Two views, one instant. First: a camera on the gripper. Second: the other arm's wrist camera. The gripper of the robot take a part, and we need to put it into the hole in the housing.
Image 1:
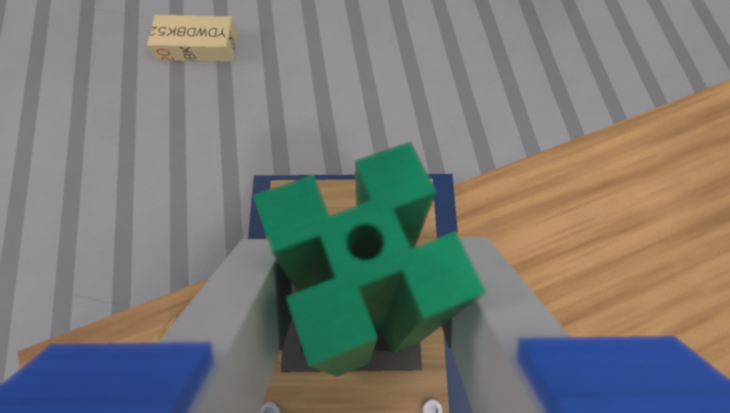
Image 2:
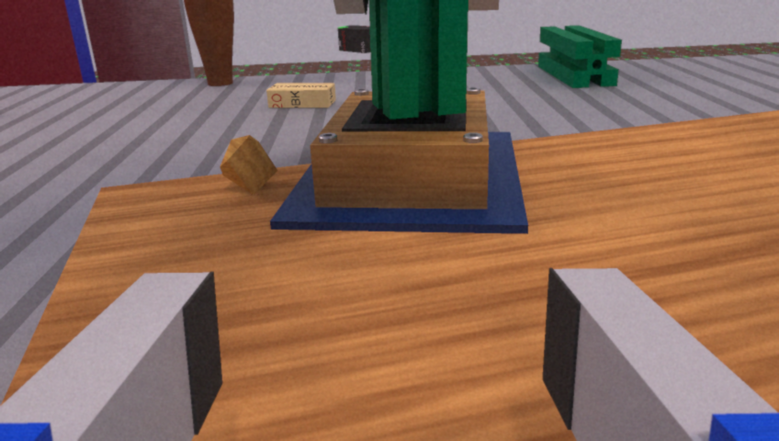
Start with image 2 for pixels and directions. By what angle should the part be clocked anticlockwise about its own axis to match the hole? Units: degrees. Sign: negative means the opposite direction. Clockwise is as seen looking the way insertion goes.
-21.1

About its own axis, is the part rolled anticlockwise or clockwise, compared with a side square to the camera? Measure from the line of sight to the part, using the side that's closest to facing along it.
Anticlockwise

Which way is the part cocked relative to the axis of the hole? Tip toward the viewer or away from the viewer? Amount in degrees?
Toward, 1.5°

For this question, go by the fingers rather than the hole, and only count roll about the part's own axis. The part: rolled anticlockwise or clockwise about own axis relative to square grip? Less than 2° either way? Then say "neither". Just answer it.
Anticlockwise

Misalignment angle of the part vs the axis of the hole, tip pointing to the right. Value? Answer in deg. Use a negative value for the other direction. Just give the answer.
-0.7

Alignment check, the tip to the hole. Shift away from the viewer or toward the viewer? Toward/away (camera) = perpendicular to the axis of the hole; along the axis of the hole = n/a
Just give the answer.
Away

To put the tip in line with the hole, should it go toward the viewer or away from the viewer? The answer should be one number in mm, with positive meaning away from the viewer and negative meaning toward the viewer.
6
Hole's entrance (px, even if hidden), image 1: (351, 299)
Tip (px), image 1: (363, 315)
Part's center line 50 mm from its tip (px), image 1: (364, 283)
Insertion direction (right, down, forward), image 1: [-0.01, 0.36, 0.93]
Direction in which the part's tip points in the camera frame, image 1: [-0.02, 0.39, 0.92]
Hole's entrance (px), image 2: (408, 112)
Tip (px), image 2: (417, 108)
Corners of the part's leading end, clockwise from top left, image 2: (372, 103), (441, 98), (466, 113), (390, 119)
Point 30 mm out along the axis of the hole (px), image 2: (406, 37)
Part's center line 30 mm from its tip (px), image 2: (416, 29)
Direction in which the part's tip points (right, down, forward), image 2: [0.02, 0.93, 0.38]
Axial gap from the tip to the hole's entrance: 3 mm
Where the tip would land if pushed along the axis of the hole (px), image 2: (417, 116)
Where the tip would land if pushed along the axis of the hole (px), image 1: (363, 316)
